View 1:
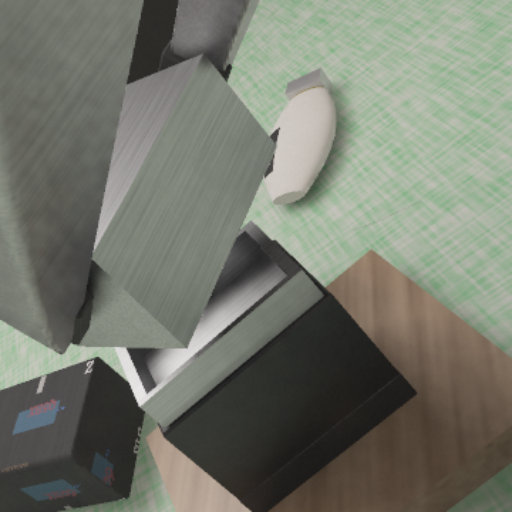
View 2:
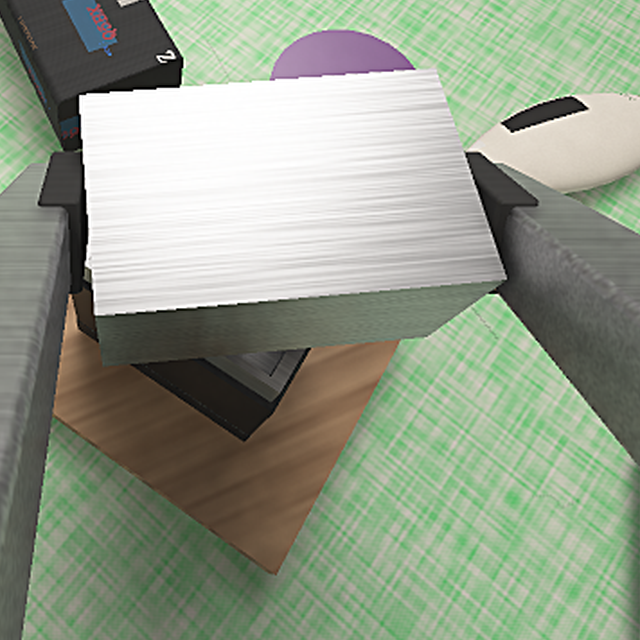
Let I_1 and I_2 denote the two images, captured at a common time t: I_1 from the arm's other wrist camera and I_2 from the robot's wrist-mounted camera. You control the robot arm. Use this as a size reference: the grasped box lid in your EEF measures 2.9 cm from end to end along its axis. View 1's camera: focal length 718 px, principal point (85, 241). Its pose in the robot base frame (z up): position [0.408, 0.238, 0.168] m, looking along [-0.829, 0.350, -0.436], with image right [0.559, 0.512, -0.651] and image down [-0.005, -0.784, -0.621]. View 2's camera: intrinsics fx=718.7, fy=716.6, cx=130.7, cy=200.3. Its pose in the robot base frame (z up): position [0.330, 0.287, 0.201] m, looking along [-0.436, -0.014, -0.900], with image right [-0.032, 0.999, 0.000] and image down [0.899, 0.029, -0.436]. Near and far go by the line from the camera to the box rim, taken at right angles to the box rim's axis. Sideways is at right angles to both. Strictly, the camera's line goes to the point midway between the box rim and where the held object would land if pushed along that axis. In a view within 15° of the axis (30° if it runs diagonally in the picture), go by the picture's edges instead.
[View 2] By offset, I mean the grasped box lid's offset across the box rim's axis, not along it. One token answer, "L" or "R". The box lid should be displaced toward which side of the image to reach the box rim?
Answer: L

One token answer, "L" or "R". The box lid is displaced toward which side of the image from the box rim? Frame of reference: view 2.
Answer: R

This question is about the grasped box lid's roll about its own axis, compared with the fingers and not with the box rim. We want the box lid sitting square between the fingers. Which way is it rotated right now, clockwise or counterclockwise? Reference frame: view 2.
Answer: Right now it's rotated counterclockwise, by 5°.

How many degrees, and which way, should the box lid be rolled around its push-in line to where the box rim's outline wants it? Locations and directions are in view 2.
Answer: 40° clockwise.

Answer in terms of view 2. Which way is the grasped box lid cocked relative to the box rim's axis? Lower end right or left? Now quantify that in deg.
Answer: 0°

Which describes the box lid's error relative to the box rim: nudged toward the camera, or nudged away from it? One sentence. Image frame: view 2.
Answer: It's nudged toward the camera.

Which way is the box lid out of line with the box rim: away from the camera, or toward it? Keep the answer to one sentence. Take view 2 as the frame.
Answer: It is out of line toward the camera.
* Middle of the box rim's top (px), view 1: (198, 308)
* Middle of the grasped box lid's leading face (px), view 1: (177, 247)
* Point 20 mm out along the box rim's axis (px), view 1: (147, 258)
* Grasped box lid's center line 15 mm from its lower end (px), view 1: (137, 206)
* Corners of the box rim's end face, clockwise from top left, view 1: (111, 341), (251, 220), (301, 269), (139, 406)
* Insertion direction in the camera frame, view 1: [0.65, 0.62, 0.44]
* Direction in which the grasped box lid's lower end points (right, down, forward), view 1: [0.65, 0.62, 0.44]
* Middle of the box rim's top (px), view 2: (209, 267)
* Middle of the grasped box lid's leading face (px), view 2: (249, 256)
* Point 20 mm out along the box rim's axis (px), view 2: (220, 227)
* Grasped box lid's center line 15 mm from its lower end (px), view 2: (263, 222)
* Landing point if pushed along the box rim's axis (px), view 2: (236, 288)
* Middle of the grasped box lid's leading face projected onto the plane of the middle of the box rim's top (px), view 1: (220, 292)

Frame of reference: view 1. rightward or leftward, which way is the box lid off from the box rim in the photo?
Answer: rightward

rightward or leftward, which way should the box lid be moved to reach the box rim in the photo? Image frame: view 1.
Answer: leftward
